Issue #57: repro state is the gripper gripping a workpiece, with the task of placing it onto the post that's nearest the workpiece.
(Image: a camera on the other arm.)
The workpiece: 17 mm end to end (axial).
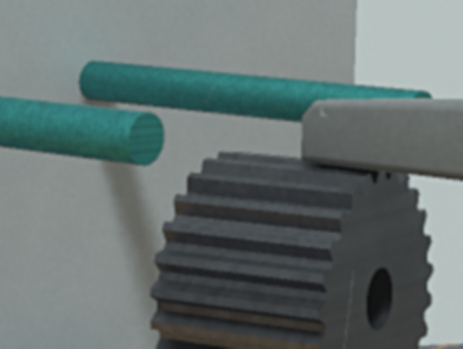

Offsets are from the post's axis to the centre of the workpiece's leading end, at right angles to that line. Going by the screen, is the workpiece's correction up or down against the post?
The correction is up on the screen.

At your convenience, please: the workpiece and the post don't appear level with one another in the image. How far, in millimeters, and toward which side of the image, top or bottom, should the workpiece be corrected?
Toward the top, 12 mm

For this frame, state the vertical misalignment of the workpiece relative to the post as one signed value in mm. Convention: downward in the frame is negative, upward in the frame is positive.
-12 mm

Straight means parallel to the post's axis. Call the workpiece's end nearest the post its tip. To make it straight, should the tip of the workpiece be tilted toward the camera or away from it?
The tip should be tilted 10° away from the camera.

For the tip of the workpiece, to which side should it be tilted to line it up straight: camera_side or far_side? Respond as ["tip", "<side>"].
["tip", "far_side"]

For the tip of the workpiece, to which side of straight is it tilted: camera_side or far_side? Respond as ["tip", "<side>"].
["tip", "camera_side"]

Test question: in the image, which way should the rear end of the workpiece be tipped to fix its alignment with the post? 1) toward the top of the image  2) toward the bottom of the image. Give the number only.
2
